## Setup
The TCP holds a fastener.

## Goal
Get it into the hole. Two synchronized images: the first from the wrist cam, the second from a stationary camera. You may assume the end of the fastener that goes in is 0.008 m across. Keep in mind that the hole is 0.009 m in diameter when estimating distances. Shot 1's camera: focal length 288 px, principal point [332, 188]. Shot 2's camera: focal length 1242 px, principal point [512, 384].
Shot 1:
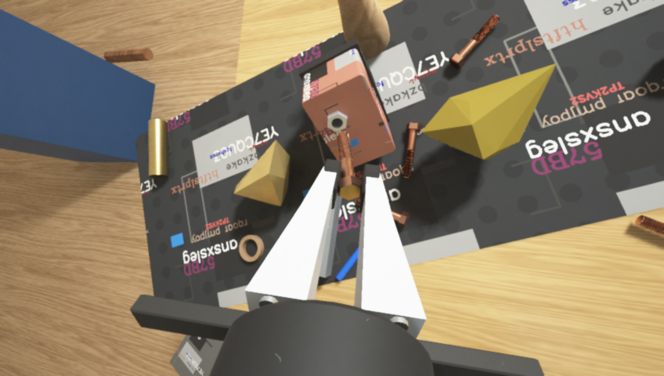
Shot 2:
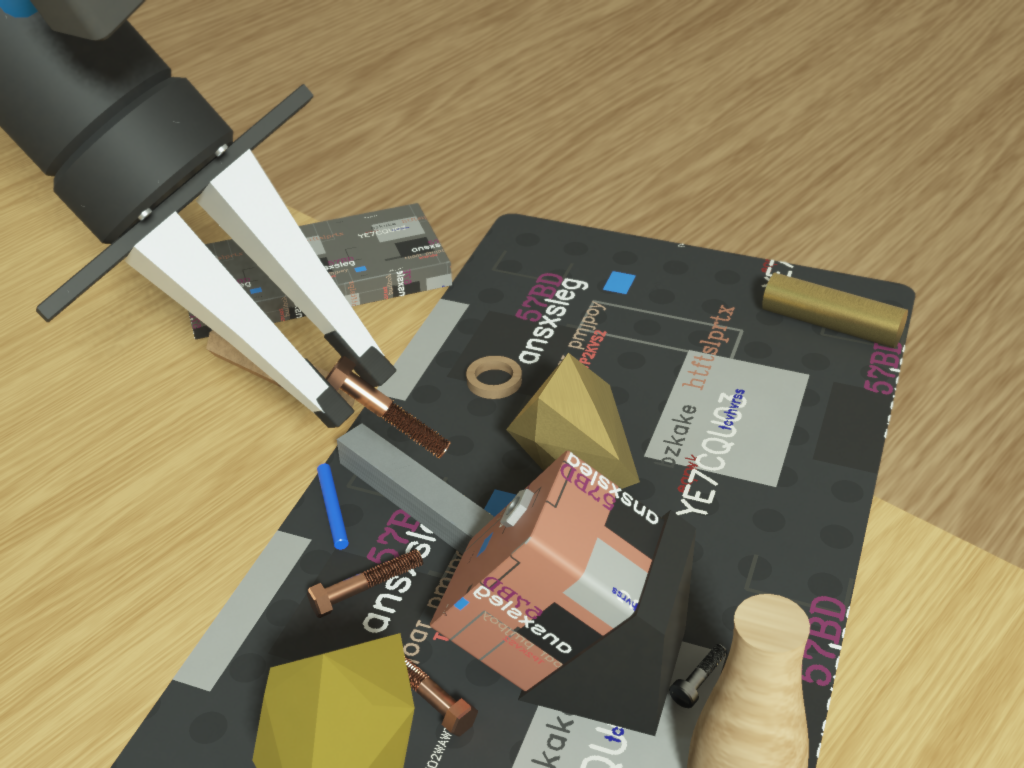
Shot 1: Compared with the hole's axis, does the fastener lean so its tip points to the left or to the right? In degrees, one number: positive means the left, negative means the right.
0
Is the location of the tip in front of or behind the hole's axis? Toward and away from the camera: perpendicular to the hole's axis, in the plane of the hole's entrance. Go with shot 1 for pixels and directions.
in front
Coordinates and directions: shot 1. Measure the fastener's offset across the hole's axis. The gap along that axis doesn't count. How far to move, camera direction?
13.0 mm away from the camera.
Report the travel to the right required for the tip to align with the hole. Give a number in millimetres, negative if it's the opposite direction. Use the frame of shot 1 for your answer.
-3.2
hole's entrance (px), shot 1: [337, 123]
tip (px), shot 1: [343, 136]
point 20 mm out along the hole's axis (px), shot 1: [338, 138]
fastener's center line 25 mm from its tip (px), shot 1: [346, 160]
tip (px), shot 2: [444, 450]
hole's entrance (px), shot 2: [513, 505]
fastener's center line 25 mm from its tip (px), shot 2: [389, 411]
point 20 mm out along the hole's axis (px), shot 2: [471, 475]
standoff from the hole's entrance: 35.7 mm
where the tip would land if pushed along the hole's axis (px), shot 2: [521, 505]
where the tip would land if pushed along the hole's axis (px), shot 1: [339, 107]
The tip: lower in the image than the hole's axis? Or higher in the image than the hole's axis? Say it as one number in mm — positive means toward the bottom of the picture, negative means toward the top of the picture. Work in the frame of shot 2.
-2.0
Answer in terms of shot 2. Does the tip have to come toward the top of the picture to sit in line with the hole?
no
